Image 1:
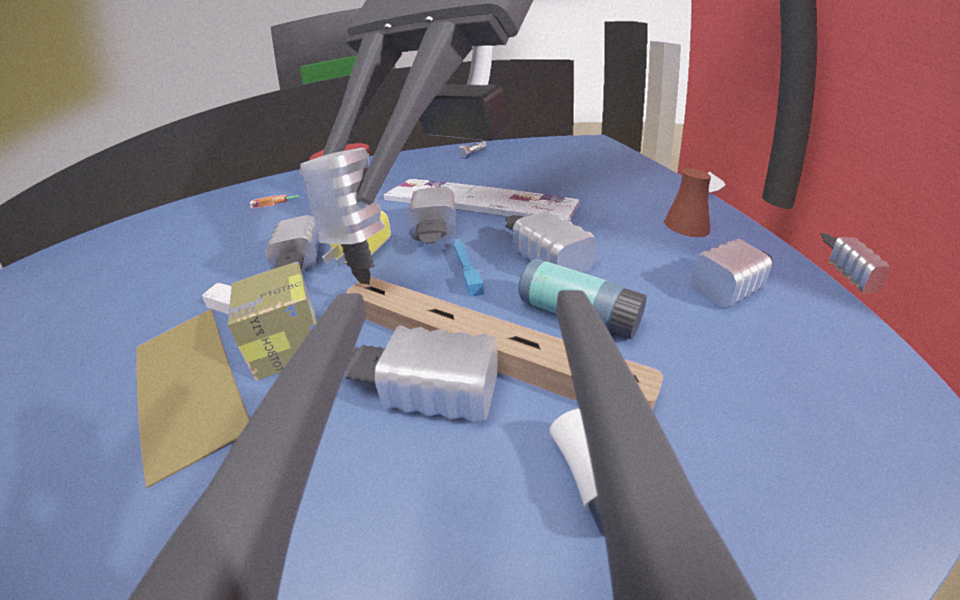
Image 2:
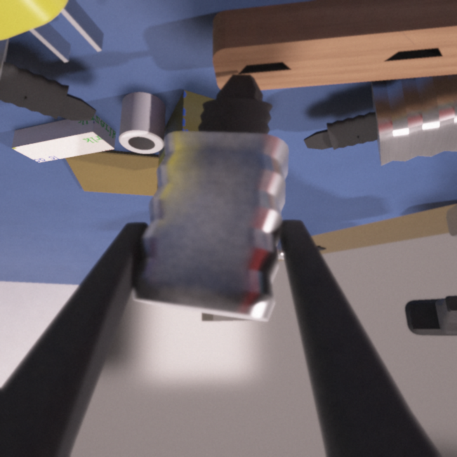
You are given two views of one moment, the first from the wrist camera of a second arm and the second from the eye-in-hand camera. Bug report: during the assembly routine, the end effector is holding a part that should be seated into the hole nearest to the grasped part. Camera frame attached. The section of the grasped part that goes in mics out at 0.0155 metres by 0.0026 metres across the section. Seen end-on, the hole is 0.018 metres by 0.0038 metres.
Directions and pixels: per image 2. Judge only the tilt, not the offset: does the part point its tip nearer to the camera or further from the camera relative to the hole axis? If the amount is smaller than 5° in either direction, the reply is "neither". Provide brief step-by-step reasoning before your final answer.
Tip at (241, 76)
50 mm back along its center line: (218, 217)
If it were straight, that would be at (244, 221)
The difference has a component of 2.8 px nearer to the camera
At about 1.04 px/mm, that's 2.8 / 1.04 = 2.7 mm
Its rear end leans asin(2.7 / 50) = 3° that way, so its tip points further from the camera
So: neither
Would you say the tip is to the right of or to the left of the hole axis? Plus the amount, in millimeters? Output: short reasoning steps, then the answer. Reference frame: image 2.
Tip at (241, 76), hole at (264, 67)
Gap along the axis ≈ 2.3 mm
Pushed straight in, it lands at (241, 70)
Its miss has a component of 23.1 px to the left
Scale that way ≈ 3.04 px/mm
Offset = 23.1 / 3.04 = 7.6 mm
So: left, 7.6 mm
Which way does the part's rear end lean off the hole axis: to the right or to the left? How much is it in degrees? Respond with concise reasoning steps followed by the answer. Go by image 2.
Tip at (241, 76)
50 mm back along its center line: (218, 217)
If it were straight, that would be at (244, 221)
The difference has a component of 25.3 px to the left
At about 3.47 px/mm, that's 25.3 / 3.47 = 7.3 mm
Its rear end leans asin(7.3 / 50) = 8° that way, so its tip points to the right
So: left, 8°
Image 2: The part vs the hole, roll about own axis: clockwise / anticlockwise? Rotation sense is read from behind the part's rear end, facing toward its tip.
anticlockwise
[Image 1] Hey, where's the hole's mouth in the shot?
(375, 290)
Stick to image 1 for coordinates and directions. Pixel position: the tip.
(365, 283)
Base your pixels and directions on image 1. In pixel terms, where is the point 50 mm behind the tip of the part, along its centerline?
(343, 202)
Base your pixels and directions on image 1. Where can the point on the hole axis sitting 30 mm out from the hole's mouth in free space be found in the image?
(365, 244)
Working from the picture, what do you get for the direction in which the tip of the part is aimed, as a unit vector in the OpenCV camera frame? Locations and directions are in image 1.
[0.15, 0.87, 0.48]
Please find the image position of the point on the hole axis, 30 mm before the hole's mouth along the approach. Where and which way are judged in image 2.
(268, 149)
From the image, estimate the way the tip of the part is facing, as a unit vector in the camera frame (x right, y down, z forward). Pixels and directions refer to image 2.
[0.14, -0.94, 0.30]
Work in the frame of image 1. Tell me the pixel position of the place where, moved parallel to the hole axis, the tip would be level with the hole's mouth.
(366, 287)
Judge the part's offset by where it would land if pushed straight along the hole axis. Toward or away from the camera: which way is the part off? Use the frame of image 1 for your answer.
Away from the camera
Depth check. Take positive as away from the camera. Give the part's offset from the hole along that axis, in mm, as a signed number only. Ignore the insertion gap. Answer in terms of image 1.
+5.7
